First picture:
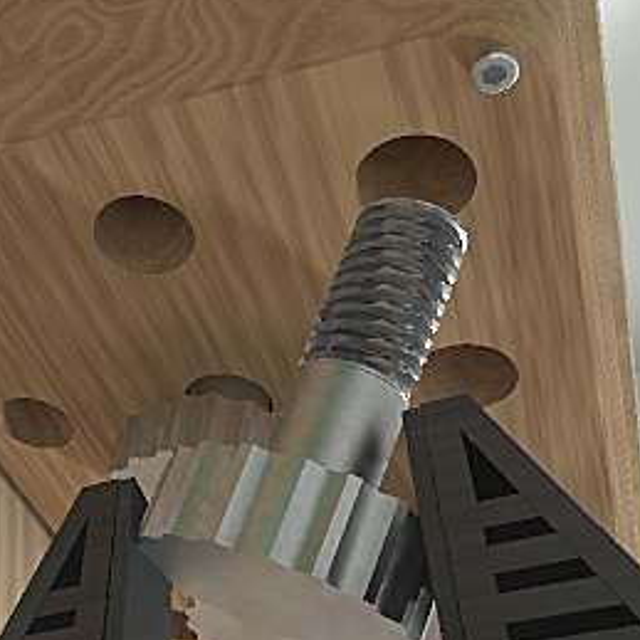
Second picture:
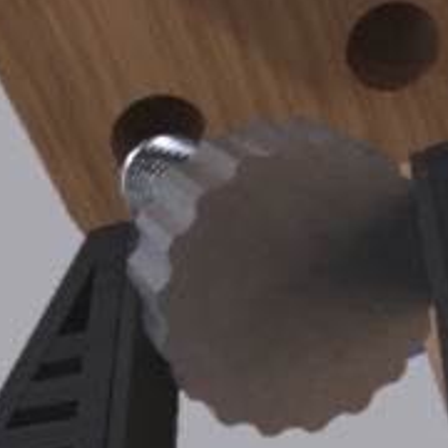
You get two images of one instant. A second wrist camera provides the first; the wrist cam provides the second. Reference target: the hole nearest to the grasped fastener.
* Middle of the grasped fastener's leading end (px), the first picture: (413, 229)
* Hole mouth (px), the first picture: (413, 183)
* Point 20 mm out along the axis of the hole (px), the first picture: (400, 314)
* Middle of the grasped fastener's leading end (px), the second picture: (164, 178)
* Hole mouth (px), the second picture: (159, 139)
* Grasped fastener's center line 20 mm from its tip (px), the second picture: (220, 222)
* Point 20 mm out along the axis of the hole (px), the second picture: (178, 220)
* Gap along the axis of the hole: 8.6 mm
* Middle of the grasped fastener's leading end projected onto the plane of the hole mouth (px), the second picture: (157, 146)
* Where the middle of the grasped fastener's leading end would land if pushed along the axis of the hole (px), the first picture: (418, 176)
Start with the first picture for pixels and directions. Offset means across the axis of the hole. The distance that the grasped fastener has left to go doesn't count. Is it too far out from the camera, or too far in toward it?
Too far in toward the camera, 1.0 mm.
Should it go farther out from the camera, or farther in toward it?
Farther out from the camera, 1.0 mm.
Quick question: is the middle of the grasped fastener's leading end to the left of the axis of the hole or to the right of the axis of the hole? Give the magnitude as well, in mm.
0.4 mm right
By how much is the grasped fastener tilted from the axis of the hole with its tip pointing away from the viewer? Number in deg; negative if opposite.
-14
